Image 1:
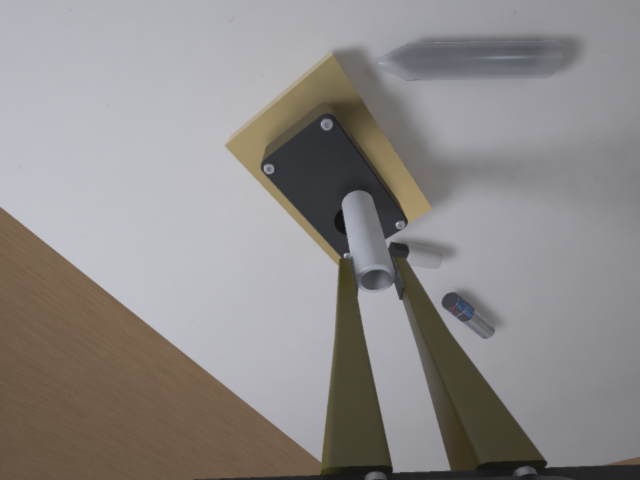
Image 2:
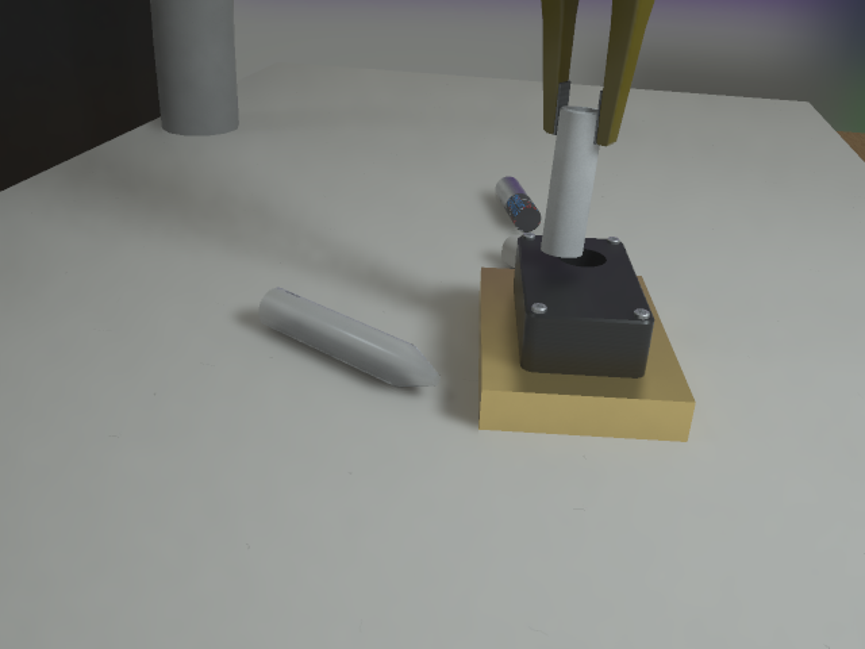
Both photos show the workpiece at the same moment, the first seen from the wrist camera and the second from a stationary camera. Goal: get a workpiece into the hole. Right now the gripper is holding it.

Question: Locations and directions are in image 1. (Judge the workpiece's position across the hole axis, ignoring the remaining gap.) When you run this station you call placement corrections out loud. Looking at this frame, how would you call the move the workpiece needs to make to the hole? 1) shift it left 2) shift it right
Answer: 1
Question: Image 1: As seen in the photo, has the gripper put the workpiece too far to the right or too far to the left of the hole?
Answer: It has put it too far to the right.
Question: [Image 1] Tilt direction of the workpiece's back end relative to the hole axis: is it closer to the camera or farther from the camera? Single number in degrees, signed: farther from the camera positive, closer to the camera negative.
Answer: 5
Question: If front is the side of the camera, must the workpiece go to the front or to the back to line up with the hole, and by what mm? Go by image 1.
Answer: To the back, 15 mm.
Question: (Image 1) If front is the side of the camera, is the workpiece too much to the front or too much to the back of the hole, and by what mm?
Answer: Too much to the front, 15 mm.
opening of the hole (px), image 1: (351, 220)
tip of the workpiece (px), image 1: (357, 204)
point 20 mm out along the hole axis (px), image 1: (355, 237)
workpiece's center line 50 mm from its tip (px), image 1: (370, 259)
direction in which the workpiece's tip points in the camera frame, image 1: [-0.05, -0.64, 0.77]
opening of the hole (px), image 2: (581, 257)
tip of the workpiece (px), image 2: (561, 251)
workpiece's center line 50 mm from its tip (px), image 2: (577, 141)
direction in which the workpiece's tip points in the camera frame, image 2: [-0.08, 0.92, 0.39]
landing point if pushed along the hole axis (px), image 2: (559, 266)
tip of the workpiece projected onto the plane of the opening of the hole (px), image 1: (356, 198)
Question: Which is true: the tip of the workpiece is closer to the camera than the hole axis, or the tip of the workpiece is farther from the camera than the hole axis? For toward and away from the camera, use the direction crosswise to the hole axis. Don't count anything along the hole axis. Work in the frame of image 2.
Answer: closer
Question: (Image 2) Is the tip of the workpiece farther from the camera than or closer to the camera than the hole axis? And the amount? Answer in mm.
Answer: closer, 13 mm
